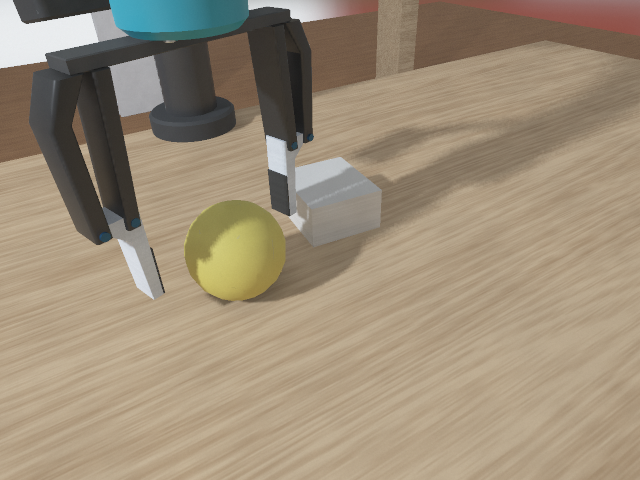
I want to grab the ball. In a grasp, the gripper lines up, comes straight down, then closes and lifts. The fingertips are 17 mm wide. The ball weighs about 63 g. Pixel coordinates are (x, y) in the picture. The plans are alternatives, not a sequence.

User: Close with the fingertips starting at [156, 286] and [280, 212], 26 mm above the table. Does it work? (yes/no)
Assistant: yes

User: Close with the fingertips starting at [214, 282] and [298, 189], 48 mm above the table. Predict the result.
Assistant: It slips out of the fingers as they lift.

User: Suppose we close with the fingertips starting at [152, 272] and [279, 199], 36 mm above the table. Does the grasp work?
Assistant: Yes

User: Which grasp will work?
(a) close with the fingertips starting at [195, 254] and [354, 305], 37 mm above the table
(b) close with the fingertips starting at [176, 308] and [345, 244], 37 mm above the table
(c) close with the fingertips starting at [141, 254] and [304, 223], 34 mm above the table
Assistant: (c)

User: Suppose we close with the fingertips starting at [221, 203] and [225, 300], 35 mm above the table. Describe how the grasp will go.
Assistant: It's held firmly, and lifts cleanly.

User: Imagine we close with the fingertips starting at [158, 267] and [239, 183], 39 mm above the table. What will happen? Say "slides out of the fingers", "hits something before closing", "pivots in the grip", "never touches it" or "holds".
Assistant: slides out of the fingers

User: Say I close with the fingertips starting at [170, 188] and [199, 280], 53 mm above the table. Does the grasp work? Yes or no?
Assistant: No

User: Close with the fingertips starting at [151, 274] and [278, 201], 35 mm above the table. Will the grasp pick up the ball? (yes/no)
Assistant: yes

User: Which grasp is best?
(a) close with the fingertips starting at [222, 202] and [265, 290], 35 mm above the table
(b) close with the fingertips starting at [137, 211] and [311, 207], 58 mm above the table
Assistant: (a)
